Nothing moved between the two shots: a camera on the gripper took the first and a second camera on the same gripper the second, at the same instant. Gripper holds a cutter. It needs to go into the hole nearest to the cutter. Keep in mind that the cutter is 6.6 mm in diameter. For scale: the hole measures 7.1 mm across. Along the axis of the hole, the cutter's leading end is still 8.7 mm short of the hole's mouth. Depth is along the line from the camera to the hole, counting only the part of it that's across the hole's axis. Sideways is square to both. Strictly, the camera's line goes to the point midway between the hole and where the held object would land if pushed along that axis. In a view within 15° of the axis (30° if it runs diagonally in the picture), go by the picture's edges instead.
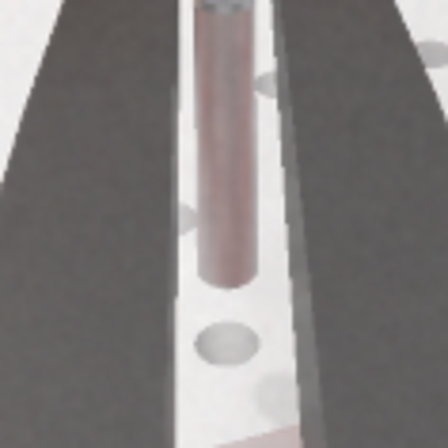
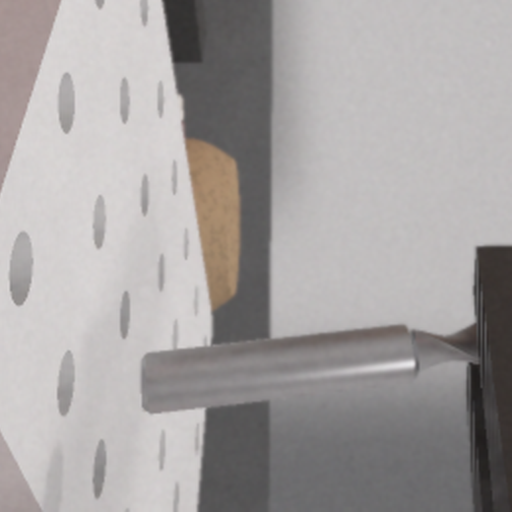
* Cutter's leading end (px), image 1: [227, 276]
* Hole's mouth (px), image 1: [227, 343]
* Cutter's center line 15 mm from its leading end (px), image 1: [226, 144]
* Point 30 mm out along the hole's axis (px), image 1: [224, 102]
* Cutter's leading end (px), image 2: [142, 383]
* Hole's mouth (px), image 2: [66, 383]
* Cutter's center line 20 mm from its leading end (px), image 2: [317, 363]
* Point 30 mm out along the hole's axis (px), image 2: [331, 381]
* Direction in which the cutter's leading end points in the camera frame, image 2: [-0.99, 0.07, -0.11]
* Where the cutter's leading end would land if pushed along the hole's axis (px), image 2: [66, 384]
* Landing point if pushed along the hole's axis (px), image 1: [228, 343]
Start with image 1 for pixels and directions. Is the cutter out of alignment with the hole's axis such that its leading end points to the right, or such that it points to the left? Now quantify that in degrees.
0°
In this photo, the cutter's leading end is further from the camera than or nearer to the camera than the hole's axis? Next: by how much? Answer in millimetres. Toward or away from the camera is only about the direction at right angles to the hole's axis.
0.0 mm
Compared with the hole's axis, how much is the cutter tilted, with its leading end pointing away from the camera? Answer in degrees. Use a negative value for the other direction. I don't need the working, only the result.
-8
